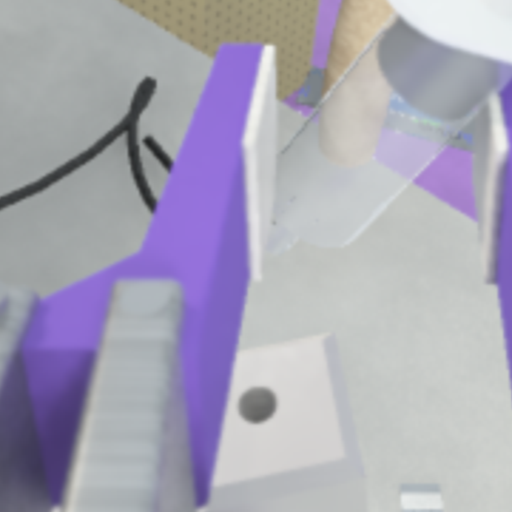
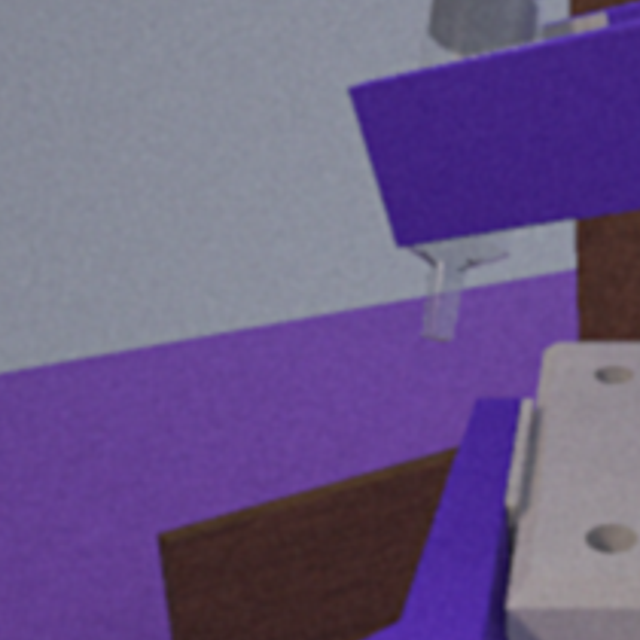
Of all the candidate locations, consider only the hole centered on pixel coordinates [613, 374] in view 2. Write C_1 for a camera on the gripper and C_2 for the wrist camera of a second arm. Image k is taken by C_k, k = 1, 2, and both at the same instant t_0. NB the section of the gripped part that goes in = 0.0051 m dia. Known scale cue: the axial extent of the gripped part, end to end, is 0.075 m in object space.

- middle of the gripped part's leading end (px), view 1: (274, 243)
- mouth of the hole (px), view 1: (257, 404)
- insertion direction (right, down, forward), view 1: [0.02, 0.75, 0.66]
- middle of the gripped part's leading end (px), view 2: (436, 338)
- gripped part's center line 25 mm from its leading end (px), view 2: (461, 169)
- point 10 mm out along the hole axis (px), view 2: (613, 308)
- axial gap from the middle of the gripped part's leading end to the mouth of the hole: 0.0027 m
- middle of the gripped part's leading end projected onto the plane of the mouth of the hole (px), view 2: (438, 356)
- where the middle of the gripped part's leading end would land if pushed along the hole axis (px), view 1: (275, 253)
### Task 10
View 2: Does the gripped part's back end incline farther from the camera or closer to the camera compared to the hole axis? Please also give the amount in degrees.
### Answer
31 deg farther
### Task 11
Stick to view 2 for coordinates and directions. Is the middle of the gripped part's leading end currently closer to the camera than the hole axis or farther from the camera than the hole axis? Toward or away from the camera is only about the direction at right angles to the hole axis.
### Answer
farther
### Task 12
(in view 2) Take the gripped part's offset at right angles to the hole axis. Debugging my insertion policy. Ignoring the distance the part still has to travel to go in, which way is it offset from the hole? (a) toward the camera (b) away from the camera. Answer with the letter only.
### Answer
b
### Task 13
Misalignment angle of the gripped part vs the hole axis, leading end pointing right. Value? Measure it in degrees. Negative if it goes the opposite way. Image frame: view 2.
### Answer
-10
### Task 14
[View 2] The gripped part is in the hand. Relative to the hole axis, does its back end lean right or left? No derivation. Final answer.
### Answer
right
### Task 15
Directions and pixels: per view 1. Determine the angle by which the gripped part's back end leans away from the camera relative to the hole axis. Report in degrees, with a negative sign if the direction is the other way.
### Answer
-9
